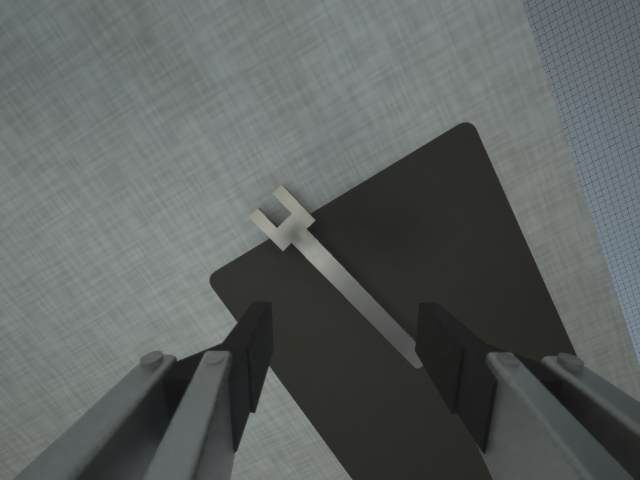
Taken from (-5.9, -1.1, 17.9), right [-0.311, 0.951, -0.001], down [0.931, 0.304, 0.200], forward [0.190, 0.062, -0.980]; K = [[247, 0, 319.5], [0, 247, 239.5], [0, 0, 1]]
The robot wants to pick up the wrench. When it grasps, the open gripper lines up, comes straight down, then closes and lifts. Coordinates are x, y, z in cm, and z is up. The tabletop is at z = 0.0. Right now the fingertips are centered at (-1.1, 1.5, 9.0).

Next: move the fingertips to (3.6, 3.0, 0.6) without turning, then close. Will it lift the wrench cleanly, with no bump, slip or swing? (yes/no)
no
